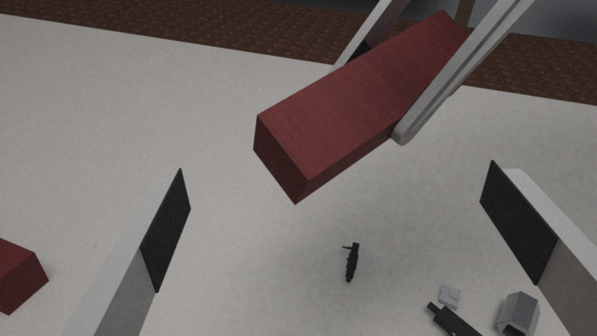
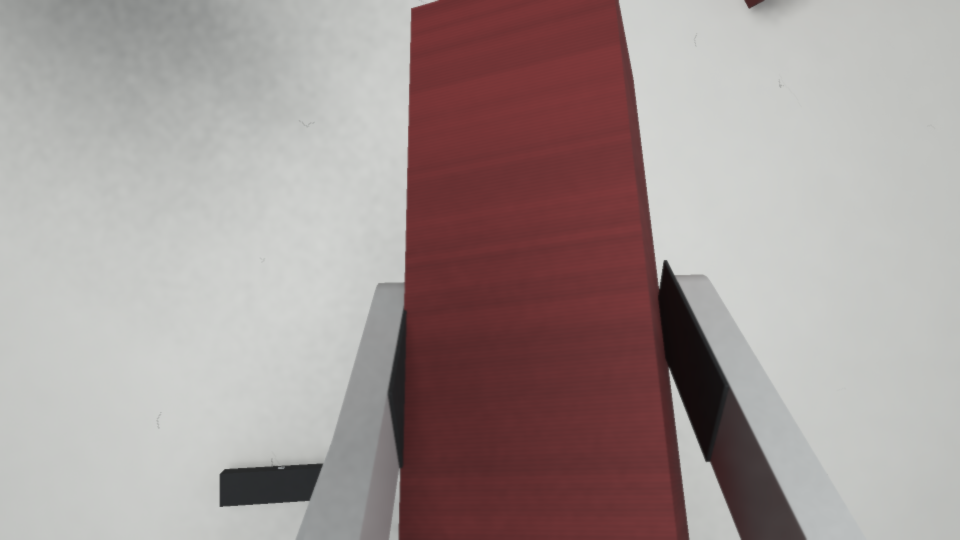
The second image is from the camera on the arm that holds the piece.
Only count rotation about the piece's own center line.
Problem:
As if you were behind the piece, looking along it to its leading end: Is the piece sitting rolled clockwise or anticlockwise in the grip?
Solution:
anticlockwise

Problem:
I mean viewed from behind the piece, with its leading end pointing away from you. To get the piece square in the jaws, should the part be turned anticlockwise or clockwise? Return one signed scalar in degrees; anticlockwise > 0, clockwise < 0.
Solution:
-18

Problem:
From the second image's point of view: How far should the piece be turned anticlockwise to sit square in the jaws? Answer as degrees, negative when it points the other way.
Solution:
-18
